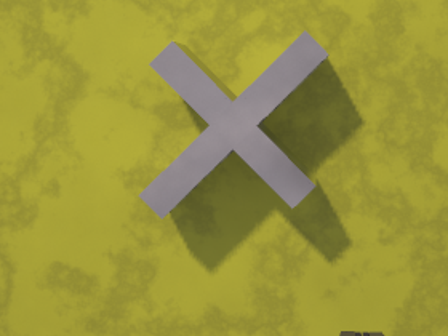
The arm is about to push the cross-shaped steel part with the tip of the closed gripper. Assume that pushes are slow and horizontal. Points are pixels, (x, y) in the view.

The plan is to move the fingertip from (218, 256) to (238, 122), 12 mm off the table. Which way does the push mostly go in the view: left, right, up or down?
up

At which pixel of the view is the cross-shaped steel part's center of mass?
(237, 123)

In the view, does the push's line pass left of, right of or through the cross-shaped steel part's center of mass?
Through it

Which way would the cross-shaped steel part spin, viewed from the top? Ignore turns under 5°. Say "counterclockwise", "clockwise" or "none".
none
